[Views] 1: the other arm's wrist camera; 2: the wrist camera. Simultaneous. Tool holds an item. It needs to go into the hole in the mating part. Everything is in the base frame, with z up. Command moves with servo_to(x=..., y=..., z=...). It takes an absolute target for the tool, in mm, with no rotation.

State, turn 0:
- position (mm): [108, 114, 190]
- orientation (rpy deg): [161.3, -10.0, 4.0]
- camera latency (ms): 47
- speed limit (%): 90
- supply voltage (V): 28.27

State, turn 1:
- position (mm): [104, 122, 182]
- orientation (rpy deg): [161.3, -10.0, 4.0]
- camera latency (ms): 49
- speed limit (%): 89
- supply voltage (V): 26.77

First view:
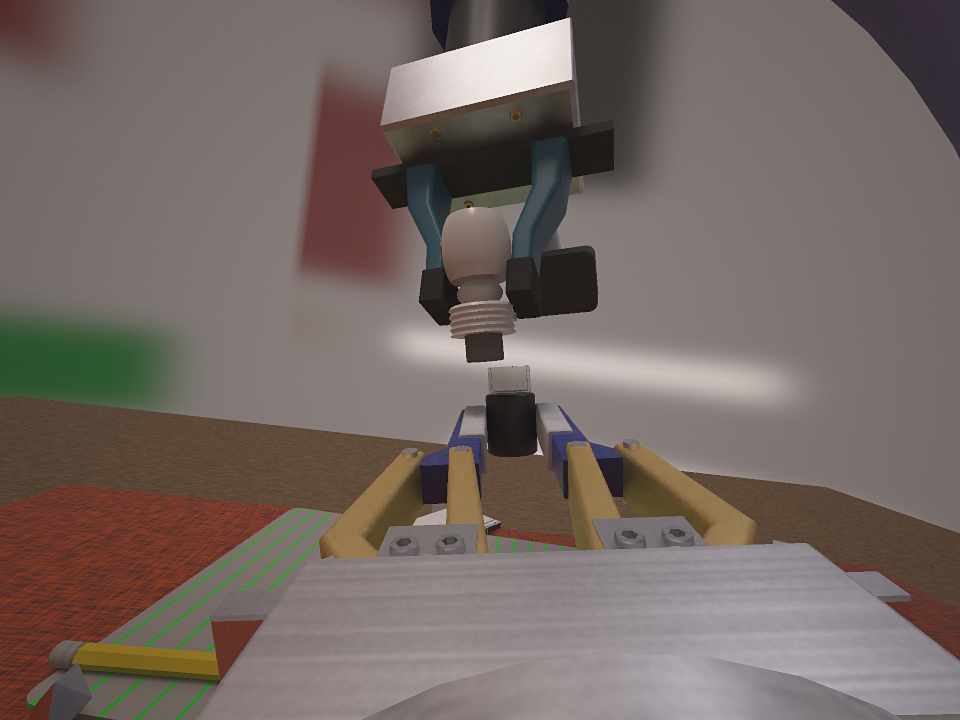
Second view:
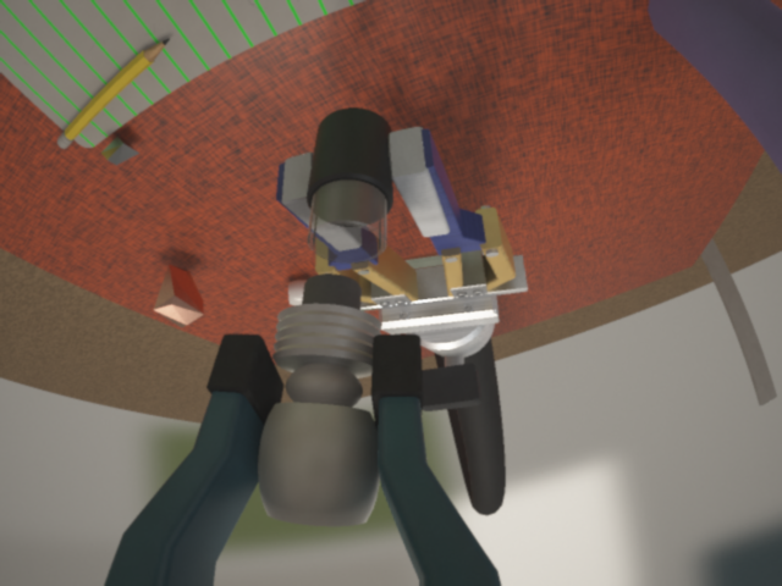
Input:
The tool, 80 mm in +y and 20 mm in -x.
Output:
servo_to(x=84, y=202, z=182)
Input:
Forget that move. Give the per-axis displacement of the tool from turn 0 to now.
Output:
[-4, 8, -8]
